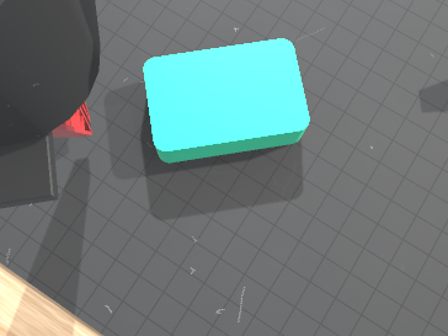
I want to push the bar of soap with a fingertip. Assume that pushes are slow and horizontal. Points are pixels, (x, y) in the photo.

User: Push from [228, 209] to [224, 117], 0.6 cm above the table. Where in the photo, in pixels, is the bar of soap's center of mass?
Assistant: [224, 101]

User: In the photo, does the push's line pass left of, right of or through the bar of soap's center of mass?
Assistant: Through it

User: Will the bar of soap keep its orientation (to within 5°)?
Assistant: Yes.
